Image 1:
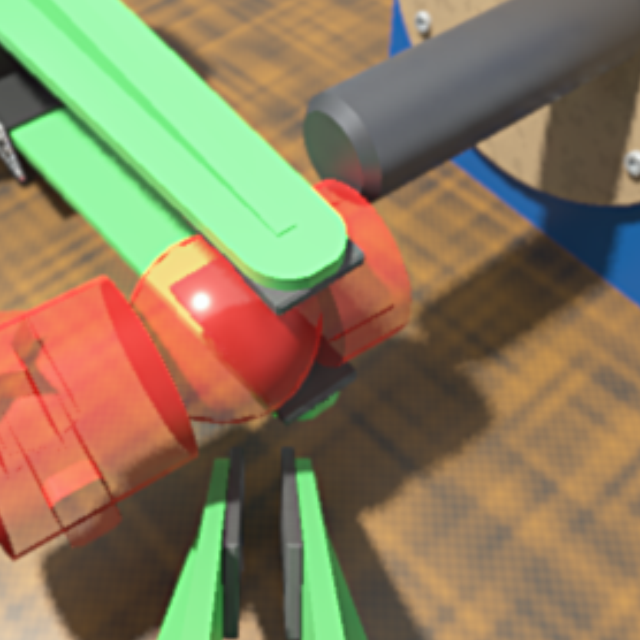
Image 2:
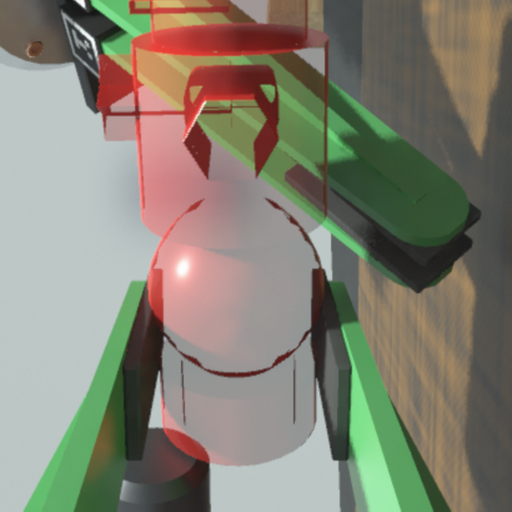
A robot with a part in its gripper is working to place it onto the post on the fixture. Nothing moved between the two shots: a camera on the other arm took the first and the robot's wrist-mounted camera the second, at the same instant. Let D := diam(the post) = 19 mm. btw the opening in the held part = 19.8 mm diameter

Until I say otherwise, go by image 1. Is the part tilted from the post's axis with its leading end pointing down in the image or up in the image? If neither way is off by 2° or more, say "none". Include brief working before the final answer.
Leading end at (359, 257)
50 mm back along its center line: (78, 404)
If it were straight, that would be at (86, 417)
The difference has a component of 15.4 px up in the image
At about 6.95 px/mm, that's 15.4 / 6.95 = 2.2 mm
Its back end leans asin(2.2 / 50) = 3° that way, so its leading end points down in the image
So: Down
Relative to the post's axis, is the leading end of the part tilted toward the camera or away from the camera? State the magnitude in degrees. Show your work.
If it were straight, the part would be seen about 64° from end-on
It's seen about 65° from end-on
Its back end leans 65 - 64 = 1° away from the camera, so its leading end points toward the camera
So: Toward, 1°
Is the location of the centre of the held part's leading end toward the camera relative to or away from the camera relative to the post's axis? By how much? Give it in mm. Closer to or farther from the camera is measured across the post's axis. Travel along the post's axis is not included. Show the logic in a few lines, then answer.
Image 1: leading end at (359, 257), post at (331, 156)
Image 2: leading end at (239, 415), post at (152, 454)
Let g be the gap along the axis, d the offset away from image 1's camera, and s the offset downward in image 1
s ≈ 16.1 mm
In image 1 it looks 3.3 mm out along the axis: 0.88 g + 0.46 d - 0.03 s = 3.3
In image 2 it looks 5.2 mm out along the axis: 0.81 g - 0.41 d + 0.42 s = 5.2
Solving: g = 1.1 mm, d = 6.1 mm
So: Away, 6.1 mm
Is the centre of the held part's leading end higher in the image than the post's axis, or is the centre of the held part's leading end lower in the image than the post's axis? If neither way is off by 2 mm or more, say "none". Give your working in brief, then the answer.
Leading end at (359, 257), post at (331, 156)
Gap along the axis ≈ 1.2 mm
Pushed straight on, it lands at (365, 254)
Its miss has a component of 101.4 px down in the image
Scale that way ≈ 6.3 px/mm
Offset = 101.4 / 6.3 = 16.1 mm
So: Lower
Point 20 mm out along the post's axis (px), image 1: (223, 213)
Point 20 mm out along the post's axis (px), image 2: (148, 345)
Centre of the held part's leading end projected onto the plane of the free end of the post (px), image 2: (239, 421)
